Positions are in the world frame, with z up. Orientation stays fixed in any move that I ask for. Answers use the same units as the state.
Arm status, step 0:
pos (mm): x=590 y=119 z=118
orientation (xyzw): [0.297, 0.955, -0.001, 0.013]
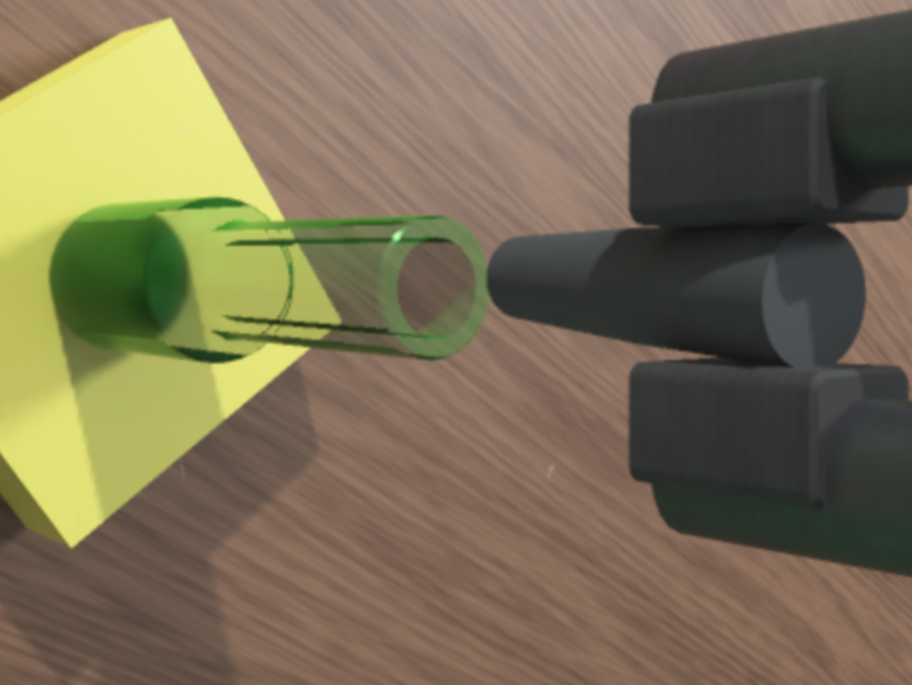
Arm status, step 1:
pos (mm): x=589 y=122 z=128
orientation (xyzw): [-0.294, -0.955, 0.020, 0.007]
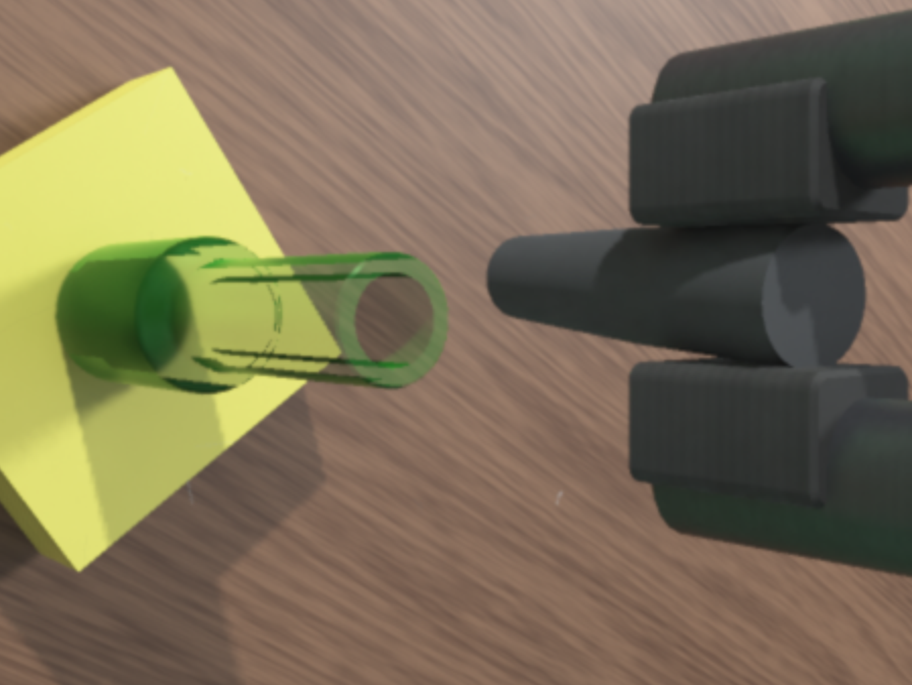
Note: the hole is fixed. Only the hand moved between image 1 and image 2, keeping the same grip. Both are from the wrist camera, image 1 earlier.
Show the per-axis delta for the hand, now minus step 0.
x=-1 y=3 z=10
